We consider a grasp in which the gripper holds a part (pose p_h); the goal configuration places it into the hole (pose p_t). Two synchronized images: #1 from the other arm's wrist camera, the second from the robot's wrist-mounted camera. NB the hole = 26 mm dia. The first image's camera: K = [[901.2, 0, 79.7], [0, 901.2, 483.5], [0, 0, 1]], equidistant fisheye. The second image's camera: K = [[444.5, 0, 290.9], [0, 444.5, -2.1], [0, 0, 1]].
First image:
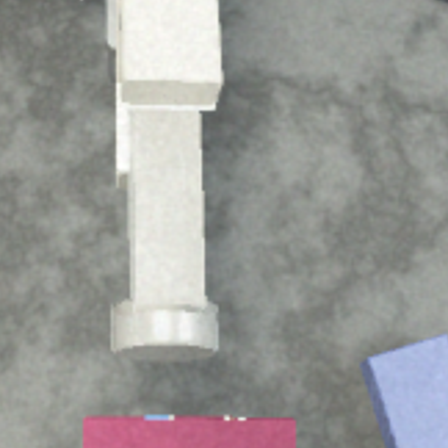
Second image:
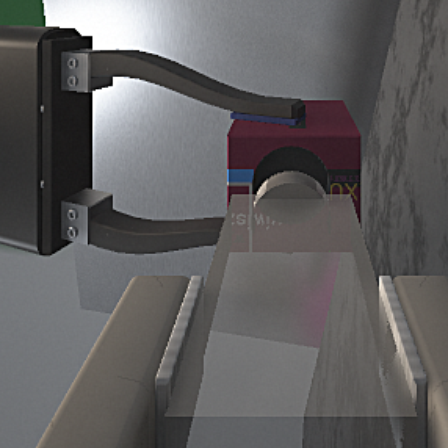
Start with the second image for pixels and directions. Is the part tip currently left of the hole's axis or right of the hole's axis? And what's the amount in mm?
0 mm
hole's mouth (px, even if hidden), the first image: (165, 426)
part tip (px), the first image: (164, 353)
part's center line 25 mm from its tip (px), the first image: (163, 240)
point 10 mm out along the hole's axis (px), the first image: (165, 379)
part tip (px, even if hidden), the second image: (291, 206)
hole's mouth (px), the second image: (291, 185)
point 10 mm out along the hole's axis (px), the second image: (291, 198)
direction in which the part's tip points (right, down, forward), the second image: [0.00, 0.00, 1.00]
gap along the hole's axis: 16 mm
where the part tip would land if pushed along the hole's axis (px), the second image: (291, 185)
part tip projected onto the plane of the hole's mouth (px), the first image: (165, 426)
